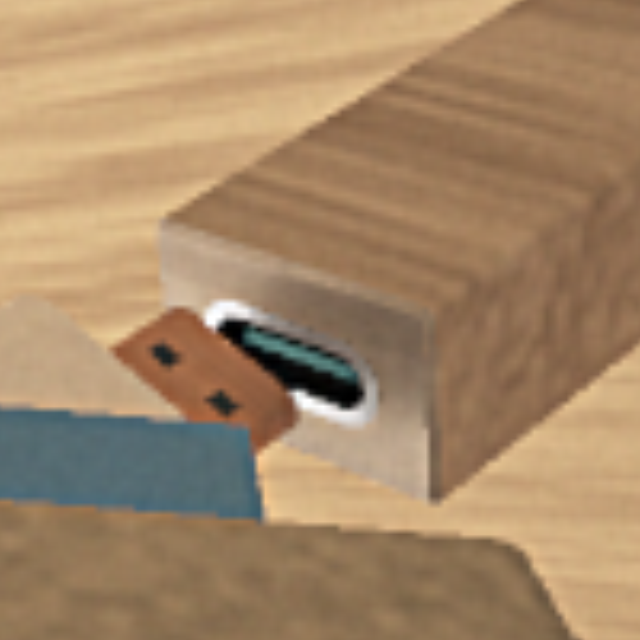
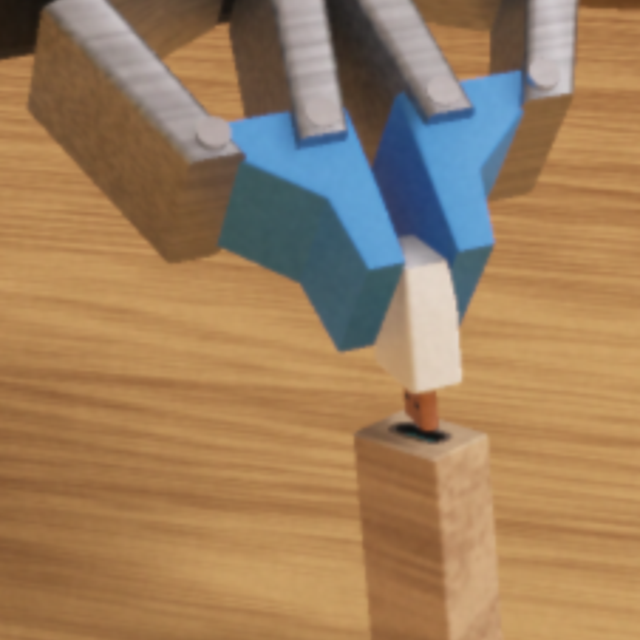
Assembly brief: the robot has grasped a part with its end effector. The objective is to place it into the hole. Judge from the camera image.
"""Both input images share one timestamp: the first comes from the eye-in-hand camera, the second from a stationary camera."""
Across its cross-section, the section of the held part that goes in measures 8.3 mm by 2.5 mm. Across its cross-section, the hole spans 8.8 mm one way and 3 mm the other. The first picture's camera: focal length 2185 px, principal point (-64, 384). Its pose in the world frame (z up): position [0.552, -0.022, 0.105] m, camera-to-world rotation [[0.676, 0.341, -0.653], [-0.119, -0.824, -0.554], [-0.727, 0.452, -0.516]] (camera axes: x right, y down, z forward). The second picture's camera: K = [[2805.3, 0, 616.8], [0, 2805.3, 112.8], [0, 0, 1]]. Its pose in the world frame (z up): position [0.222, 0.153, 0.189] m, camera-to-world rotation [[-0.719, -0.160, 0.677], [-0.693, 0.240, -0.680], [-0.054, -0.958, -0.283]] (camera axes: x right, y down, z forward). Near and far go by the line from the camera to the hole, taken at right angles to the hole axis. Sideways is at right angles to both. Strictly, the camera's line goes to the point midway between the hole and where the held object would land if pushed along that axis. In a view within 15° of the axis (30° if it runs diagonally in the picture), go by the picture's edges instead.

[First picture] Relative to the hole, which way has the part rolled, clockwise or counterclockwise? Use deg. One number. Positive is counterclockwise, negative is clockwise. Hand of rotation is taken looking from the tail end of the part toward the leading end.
-24
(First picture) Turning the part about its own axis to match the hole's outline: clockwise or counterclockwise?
Counterclockwise
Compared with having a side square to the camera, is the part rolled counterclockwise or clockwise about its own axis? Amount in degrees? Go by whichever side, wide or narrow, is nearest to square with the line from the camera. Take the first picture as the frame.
Counterclockwise, 24°
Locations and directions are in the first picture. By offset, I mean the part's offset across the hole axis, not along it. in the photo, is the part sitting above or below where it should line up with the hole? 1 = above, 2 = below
1
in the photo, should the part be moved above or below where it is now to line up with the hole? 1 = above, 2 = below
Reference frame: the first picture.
2
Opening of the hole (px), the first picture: (289, 362)
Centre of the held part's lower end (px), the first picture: (235, 364)
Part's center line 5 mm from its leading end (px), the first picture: (163, 413)
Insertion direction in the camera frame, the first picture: [0.73, -0.45, 0.52]
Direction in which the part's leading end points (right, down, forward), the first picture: [0.73, -0.45, 0.52]
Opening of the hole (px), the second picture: (419, 432)
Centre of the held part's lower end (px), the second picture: (422, 421)
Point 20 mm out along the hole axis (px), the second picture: (409, 296)
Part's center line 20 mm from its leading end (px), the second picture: (411, 283)
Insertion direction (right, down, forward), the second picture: [0.05, 0.96, 0.28]
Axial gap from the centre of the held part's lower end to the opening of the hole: 2 mm
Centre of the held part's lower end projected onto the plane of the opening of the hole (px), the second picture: (423, 436)
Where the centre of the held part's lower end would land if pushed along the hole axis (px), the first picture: (267, 342)
